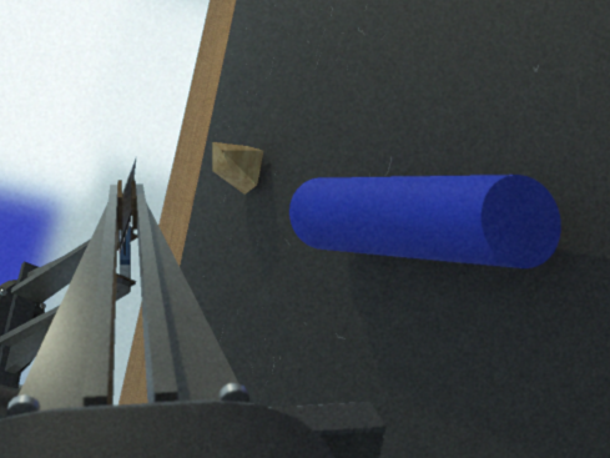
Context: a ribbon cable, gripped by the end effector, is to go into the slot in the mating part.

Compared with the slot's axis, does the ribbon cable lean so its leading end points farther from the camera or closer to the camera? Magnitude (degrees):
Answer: Farther, 0.8 degrees
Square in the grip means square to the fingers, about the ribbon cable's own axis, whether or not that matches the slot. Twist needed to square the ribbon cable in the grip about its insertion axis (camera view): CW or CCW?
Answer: CCW
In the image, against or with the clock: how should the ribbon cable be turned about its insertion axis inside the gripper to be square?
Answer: against the clock
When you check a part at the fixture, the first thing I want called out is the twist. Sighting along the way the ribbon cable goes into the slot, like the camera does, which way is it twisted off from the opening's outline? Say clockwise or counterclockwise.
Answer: clockwise
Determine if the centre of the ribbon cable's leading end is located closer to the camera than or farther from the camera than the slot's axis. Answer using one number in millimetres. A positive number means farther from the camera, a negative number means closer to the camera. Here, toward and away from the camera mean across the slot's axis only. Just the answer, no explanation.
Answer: -10
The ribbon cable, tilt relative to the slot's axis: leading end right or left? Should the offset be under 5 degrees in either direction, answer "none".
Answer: none
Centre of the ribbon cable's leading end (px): x=124, y=237
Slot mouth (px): x=124, y=239
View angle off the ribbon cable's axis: 37.0 degrees
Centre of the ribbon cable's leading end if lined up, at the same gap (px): x=124, y=221
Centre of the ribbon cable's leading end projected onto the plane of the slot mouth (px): x=124, y=254
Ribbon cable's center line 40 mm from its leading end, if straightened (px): x=124, y=181
